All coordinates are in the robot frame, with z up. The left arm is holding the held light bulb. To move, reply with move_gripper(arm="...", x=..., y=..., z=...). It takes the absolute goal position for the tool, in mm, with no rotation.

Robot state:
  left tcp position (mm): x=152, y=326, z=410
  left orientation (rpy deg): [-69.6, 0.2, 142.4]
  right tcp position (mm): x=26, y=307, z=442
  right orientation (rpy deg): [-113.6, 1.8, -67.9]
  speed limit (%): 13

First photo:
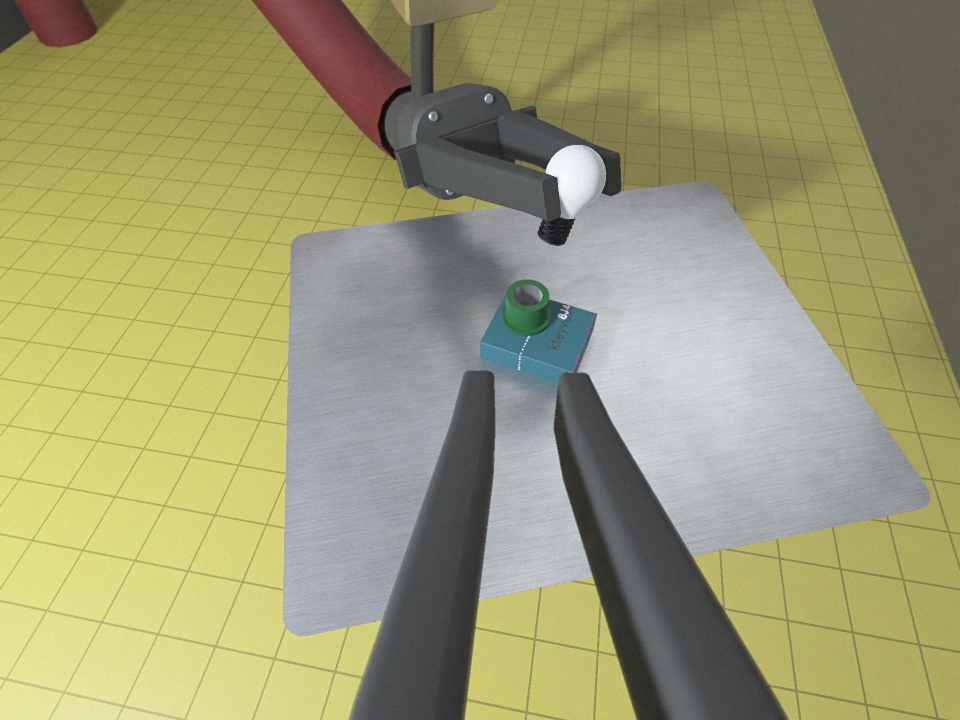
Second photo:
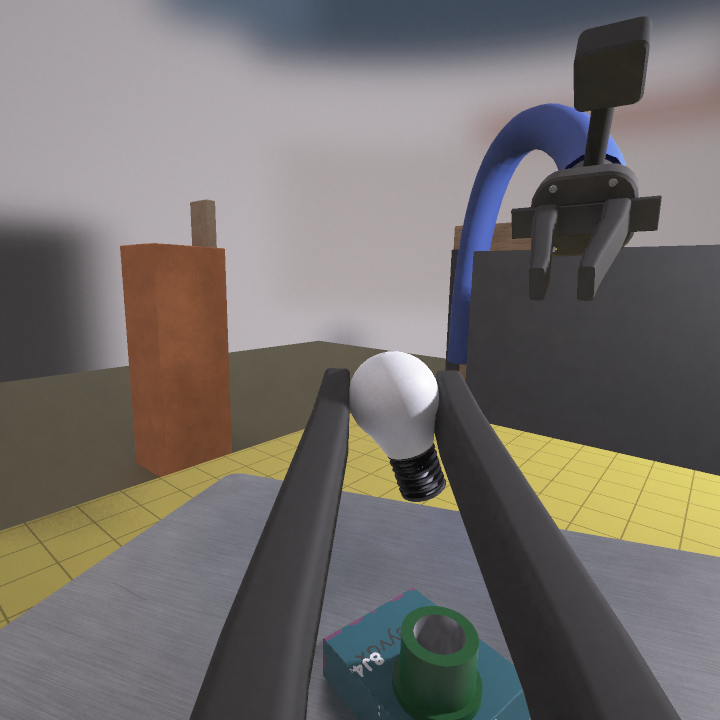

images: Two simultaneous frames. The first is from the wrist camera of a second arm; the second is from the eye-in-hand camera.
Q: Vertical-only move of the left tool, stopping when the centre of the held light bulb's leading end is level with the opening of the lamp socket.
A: move_gripper(arm="left", x=152, y=326, z=368)
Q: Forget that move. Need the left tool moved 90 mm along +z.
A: move_gripper(arm="left", x=152, y=326, z=500)
